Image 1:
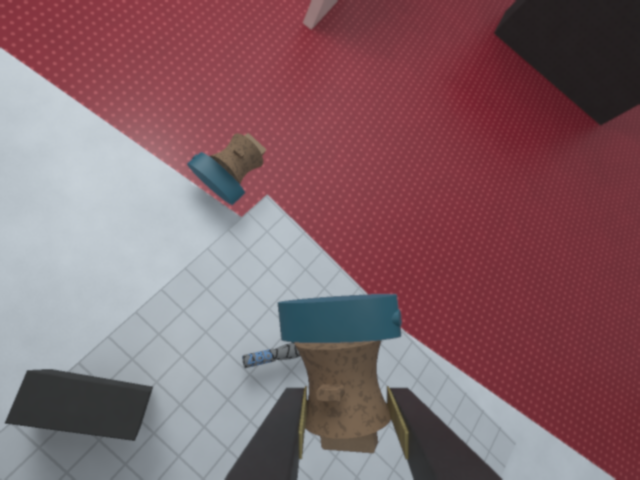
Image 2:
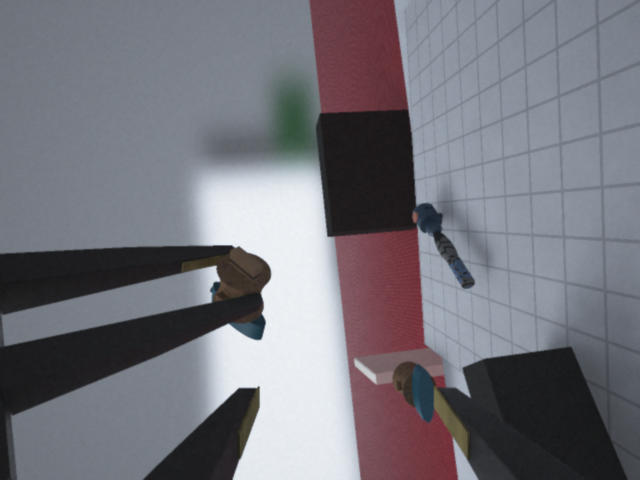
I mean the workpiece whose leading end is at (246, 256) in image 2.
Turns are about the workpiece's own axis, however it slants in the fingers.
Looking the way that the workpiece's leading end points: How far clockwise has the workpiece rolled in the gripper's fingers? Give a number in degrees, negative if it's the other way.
+19

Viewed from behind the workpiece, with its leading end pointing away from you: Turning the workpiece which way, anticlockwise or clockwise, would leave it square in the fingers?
anticlockwise

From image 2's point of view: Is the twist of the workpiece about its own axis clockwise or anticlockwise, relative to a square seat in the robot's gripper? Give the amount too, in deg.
19 degrees anticlockwise

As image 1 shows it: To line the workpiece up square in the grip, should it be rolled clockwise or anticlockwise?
anticlockwise
